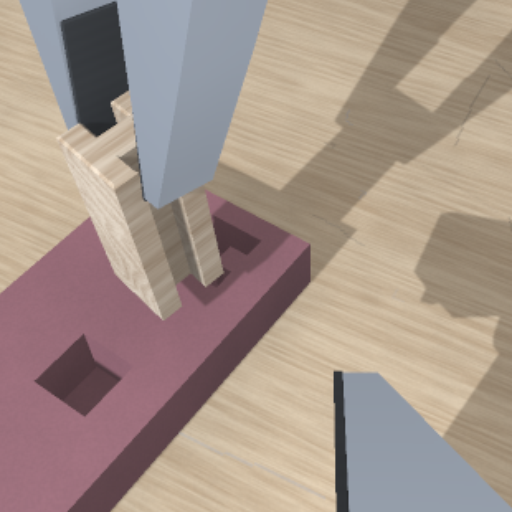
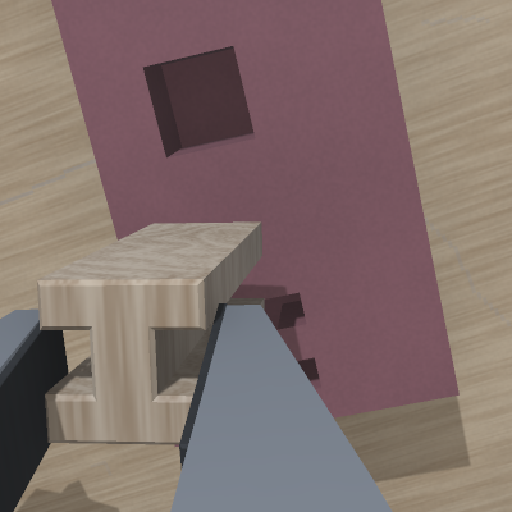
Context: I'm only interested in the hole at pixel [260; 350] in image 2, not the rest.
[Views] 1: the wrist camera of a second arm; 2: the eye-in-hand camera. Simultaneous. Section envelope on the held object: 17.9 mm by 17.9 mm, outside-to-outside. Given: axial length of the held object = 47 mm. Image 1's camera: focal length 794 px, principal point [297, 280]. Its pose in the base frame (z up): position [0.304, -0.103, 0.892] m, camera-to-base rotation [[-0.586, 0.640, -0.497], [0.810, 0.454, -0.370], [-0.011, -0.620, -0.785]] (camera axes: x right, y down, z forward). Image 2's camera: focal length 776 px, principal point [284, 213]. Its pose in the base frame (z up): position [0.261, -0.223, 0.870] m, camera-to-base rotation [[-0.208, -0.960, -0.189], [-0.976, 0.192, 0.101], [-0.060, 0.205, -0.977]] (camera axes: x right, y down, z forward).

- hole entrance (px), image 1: [210, 247]
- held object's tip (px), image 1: [169, 275]
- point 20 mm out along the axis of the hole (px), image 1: [202, 192]
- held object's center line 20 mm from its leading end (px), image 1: [152, 222]
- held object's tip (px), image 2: [209, 276]
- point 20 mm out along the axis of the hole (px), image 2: [248, 399]
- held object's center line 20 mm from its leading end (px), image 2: [181, 305]
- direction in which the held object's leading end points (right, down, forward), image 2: [0.10, -0.12, 0.99]
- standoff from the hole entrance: 9.8 mm
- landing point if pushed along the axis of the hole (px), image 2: [218, 260]
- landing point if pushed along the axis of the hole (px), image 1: [175, 300]
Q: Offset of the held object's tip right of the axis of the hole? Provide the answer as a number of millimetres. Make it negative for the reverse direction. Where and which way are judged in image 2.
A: -12.6
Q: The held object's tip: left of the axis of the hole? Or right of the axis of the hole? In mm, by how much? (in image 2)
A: 12.6 mm left
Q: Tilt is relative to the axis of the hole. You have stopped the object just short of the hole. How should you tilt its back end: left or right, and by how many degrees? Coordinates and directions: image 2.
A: Right, 4°
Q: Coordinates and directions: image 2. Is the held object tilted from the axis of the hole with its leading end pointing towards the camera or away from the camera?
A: away
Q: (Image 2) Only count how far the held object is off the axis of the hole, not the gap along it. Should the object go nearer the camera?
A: No
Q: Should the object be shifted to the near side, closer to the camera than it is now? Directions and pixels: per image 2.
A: No
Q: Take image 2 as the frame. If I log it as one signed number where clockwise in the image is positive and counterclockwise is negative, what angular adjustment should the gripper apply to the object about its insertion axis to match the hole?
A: -11°
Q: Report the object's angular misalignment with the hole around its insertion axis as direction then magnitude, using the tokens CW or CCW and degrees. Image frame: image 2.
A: CW 11
